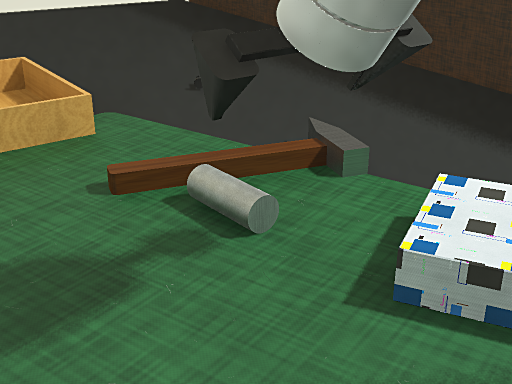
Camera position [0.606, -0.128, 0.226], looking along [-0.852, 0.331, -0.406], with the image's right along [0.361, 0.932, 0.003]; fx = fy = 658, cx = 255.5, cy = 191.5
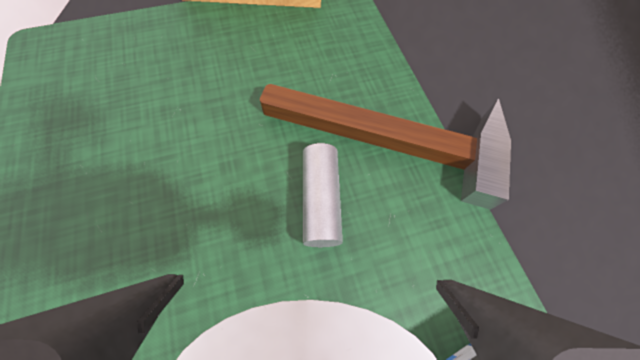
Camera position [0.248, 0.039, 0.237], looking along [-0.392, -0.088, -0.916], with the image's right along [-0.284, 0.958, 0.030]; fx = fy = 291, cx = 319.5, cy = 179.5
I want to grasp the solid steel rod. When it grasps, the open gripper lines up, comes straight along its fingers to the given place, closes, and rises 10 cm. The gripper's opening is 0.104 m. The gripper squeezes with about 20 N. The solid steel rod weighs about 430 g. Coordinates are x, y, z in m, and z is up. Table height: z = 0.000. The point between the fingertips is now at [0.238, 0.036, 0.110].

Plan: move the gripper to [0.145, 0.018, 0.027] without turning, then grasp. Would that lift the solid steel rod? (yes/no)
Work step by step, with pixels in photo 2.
Open fingertips: [259, 164] and [388, 168]
Their height above the table: 0.027 m
Way in: clear.
The fingers overlap it by 0.005 m from their tips.
They meet a corner or a slope.
That's too steep for friction to hold.
Answer: no
